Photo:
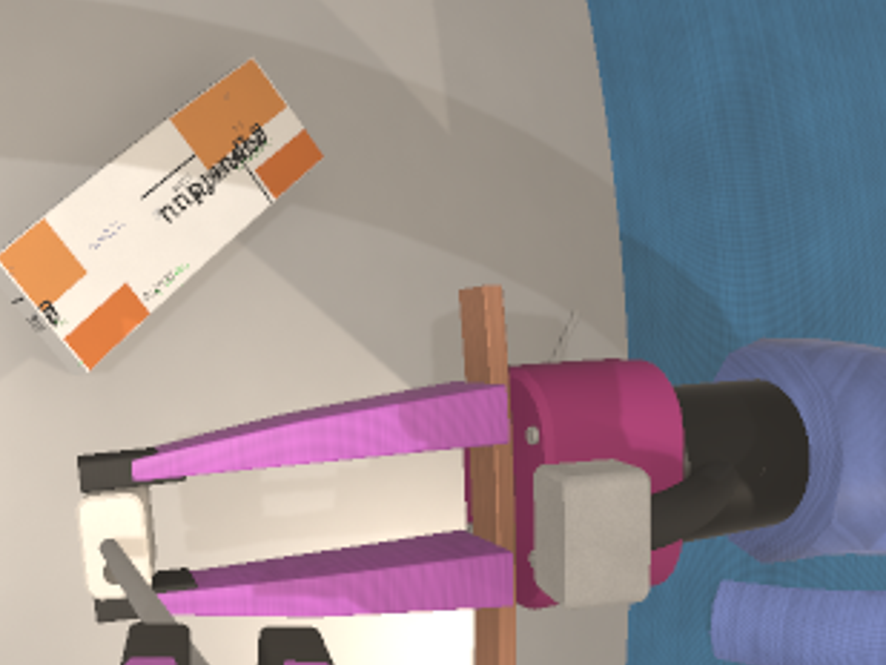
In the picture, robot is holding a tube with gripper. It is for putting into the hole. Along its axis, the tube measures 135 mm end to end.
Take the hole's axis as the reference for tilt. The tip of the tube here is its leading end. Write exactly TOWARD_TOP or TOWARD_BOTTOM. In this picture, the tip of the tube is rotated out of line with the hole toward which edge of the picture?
TOWARD_BOTTOM
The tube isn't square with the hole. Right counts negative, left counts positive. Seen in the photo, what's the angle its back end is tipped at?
-12°
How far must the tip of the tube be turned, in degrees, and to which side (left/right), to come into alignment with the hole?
12 degrees, right
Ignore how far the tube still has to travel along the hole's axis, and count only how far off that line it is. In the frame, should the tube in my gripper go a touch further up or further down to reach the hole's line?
down
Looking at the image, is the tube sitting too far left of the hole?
Yes
